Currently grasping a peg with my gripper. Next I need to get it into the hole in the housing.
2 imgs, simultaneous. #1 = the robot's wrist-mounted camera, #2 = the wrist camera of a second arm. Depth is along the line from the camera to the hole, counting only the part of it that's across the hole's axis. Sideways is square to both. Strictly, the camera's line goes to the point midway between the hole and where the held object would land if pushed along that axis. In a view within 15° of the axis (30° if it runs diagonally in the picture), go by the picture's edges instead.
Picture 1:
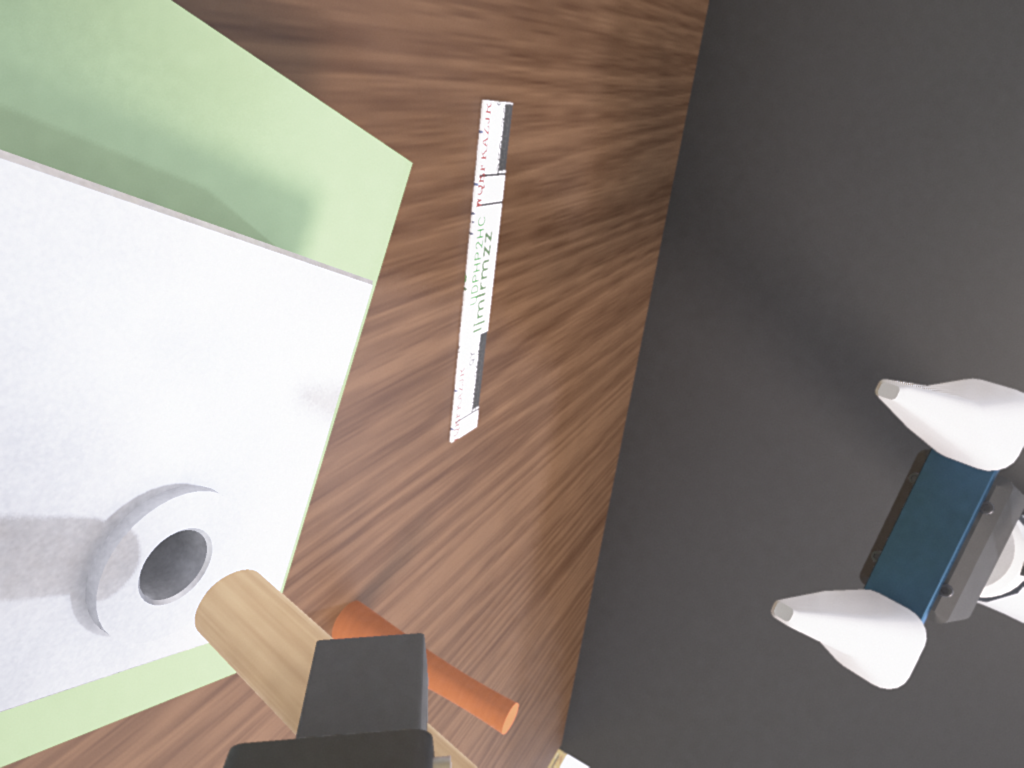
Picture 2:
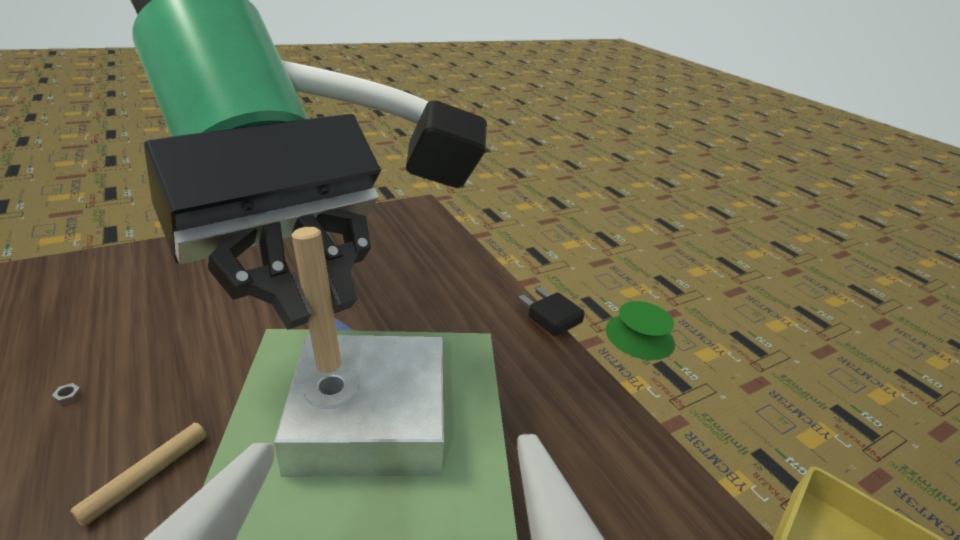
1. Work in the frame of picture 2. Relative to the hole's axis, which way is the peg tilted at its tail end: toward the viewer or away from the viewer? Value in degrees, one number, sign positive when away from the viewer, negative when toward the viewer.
8
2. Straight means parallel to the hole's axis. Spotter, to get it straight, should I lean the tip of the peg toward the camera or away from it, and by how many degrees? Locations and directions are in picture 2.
Away from the camera, 8°
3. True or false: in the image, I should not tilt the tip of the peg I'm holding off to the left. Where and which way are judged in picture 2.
False
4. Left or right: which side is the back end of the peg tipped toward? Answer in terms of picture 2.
Left
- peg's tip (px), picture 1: (227, 599)
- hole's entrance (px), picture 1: (177, 566)
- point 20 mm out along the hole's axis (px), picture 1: (260, 619)
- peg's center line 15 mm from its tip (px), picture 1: (283, 654)
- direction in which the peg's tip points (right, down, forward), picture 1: [-0.77, -0.37, 0.51]
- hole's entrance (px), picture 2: (331, 384)
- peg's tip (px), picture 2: (329, 366)
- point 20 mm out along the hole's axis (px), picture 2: (328, 355)
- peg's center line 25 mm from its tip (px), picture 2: (321, 323)
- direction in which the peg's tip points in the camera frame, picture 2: [0.00, 0.89, 0.47]
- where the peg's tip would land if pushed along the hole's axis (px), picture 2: (330, 384)
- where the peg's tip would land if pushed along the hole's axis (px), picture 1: (176, 567)
